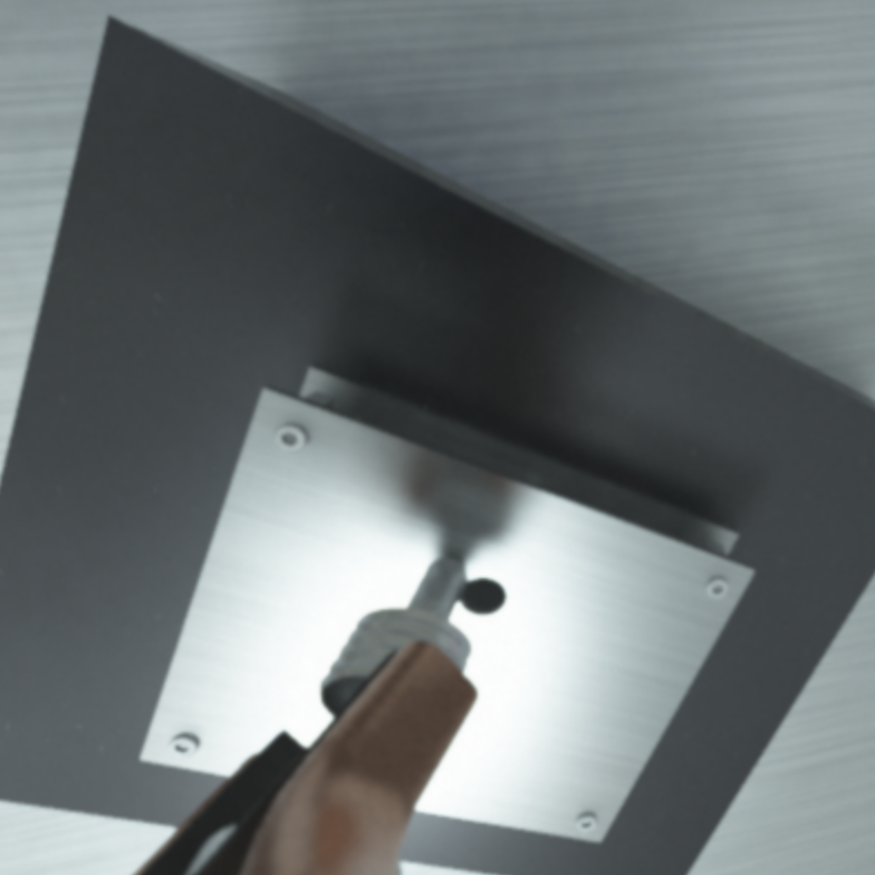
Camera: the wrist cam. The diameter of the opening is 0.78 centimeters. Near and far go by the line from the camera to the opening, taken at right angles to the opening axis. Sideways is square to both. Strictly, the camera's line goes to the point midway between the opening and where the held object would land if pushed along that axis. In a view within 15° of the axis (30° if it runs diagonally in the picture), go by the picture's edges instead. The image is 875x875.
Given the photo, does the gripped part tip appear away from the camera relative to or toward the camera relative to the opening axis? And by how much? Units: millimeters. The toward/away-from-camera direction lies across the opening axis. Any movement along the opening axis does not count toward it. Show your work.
Tip at (447, 573), opening at (483, 596)
Gap along the axis ≈ 0.7 mm
Pushed straight in, it lands at (448, 571)
Its miss has a component of 15.8 px toward the camera
Scale that way ≈ 5.18 px/mm
Offset = 15.8 / 5.18 = 3.1 mm
So: Toward, 3.1 mm
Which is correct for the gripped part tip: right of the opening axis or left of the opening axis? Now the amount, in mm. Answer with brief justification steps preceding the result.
Tip at (447, 573), opening at (483, 596)
Gap along the axis ≈ 0.7 mm
Pushed straight in, it lands at (448, 571)
Its miss has a component of 42.0 px left
Scale that way ≈ 6.2 px/mm
Offset = 42.0 / 6.2 = 6.8 mm
So: Left, 6.8 mm
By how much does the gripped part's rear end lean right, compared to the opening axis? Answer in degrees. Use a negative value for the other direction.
-1
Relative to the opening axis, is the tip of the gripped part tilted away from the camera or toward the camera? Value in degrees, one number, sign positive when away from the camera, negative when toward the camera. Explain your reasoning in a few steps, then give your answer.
Tip at (447, 573)
10 mm back along its center line: (427, 615)
If it were straight, that would be at (431, 607)
The difference has a component of 10.3 px away from the camera
At about 5.7 px/mm, that's 10.3 / 5.7 = 1.8 mm
Its rear end leans asin(1.8 / 10) = 10° that way, so its tip points toward the camera
So: -10
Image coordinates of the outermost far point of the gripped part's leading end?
(442, 587)
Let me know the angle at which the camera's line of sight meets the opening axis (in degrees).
34°
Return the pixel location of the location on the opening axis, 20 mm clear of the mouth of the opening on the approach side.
(457, 674)
